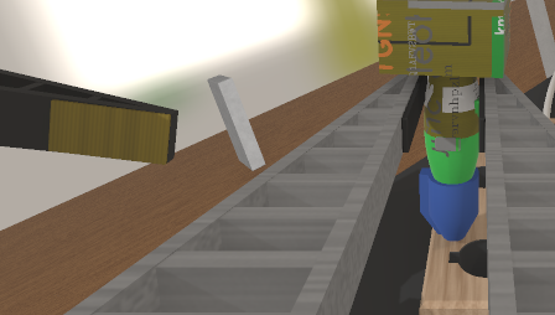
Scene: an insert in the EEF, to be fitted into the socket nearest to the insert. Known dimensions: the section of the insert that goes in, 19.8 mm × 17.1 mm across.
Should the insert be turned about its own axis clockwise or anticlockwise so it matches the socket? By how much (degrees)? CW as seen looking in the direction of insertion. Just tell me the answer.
anticlockwise, 6°

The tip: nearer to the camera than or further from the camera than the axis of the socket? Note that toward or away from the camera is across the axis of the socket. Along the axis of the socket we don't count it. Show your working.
Tip at [454, 233], socket at [485, 257]
Gap along the axis ≈ 2.3 mm
Pushed straight in, it lands at [454, 239]
Its miss has a component of 18.3 px further from the camera
Scale that way ≈ 2.0 px/mm
Offset = 18.3 / 2.0 = 9.2 mm
So: further

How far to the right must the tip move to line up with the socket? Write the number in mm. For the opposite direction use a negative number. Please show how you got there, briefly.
Tip at [454, 233], socket at [485, 257]
Gap along the axis ≈ 2.3 mm
Pushed straight in, it lands at [454, 239]
Its miss has a component of 30.6 px to the left
Scale that way ≈ 2.98 px/mm
Offset = 30.6 / 2.98 = 10.3 mm
So: 10.3
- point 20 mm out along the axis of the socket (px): [485, 201]
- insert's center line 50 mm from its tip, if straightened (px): [452, 95]
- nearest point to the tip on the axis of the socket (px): [485, 251]
